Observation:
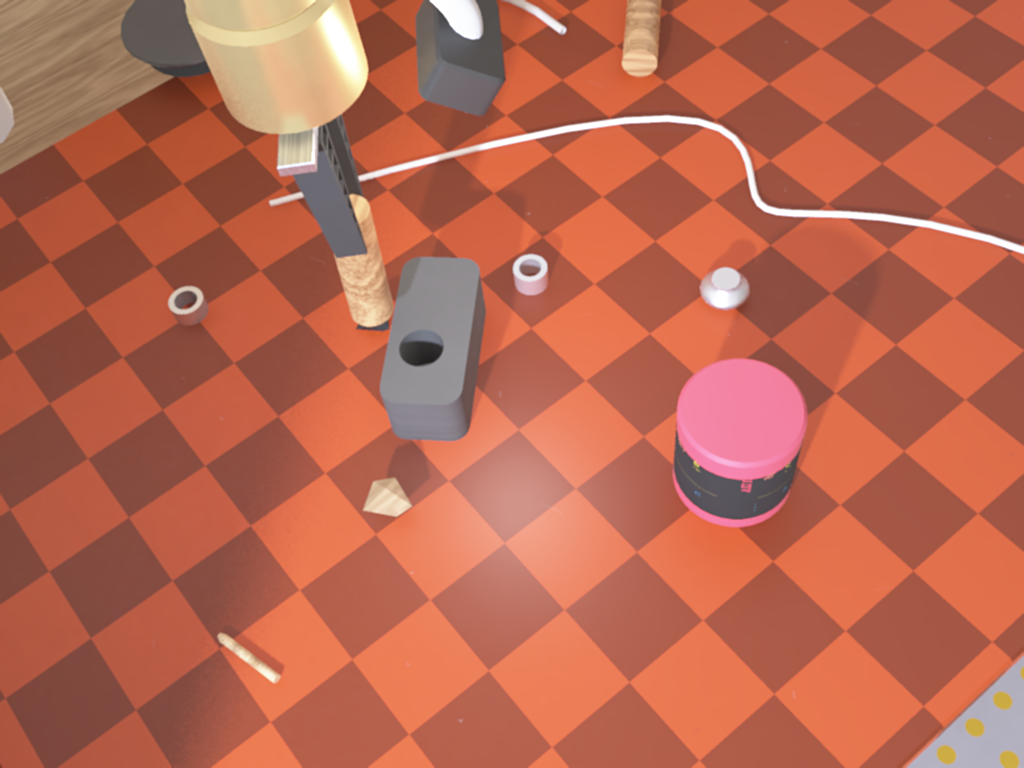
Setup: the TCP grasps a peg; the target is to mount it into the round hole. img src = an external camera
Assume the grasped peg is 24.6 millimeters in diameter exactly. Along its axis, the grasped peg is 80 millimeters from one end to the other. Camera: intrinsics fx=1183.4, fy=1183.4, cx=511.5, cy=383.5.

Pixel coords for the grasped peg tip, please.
x=372, y=309
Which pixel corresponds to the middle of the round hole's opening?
x=421, y=347
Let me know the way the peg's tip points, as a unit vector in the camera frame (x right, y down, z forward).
[0.07, 0.60, 0.80]
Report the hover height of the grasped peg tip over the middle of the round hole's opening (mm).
12.7
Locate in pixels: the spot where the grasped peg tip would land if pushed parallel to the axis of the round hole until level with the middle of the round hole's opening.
x=376, y=322
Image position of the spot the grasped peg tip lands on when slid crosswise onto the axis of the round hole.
x=418, y=335
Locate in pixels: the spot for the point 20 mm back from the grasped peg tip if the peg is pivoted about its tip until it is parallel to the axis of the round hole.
x=365, y=288
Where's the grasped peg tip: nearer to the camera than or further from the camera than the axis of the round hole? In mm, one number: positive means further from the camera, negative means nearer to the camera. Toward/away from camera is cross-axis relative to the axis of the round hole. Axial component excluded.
+25.8
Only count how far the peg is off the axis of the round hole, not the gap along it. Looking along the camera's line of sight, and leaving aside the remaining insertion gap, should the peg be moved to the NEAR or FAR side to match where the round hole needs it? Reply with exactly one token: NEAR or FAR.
NEAR
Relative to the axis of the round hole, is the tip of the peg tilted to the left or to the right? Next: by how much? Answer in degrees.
1° left
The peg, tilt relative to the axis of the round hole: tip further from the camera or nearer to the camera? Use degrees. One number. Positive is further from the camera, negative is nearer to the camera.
-4
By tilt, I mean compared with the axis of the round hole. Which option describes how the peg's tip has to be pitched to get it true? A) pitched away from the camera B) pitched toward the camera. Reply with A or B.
A
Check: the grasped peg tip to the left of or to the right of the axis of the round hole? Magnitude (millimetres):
21.3 mm left
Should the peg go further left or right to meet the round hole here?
right
